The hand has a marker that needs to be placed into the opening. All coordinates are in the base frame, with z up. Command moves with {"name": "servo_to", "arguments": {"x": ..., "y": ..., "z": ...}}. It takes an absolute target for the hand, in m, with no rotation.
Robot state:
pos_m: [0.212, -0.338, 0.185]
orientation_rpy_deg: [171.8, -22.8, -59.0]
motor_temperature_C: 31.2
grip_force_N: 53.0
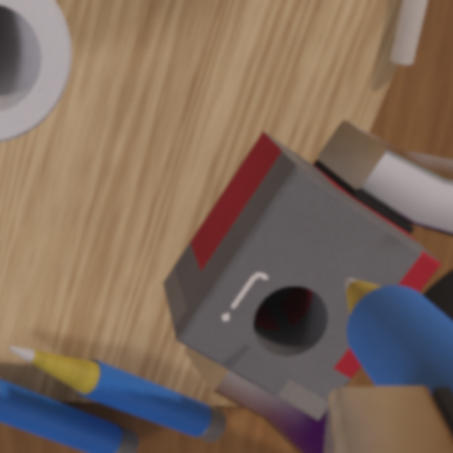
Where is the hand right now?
[0.212, -0.338, 0.185]
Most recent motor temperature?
31.2 C
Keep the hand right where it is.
{"name": "servo_to", "arguments": {"x": 0.212, "y": -0.338, "z": 0.185}}
